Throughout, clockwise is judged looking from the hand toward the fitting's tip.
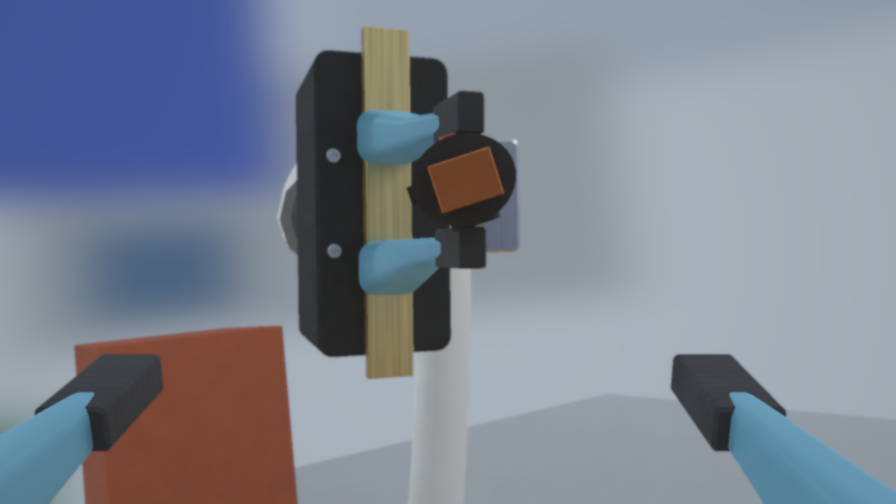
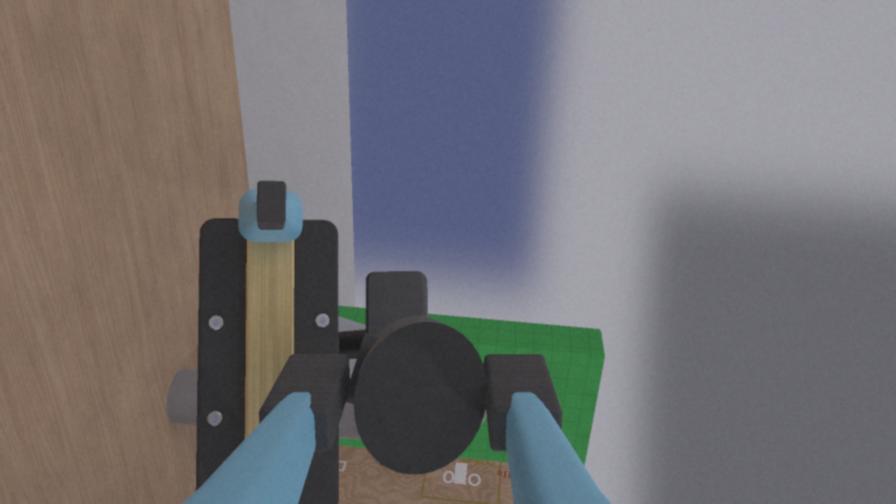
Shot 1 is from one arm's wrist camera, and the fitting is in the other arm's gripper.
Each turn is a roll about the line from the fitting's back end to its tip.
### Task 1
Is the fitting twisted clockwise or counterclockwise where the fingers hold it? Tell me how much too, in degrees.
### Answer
17° clockwise
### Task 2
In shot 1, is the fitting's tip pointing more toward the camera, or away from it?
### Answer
toward
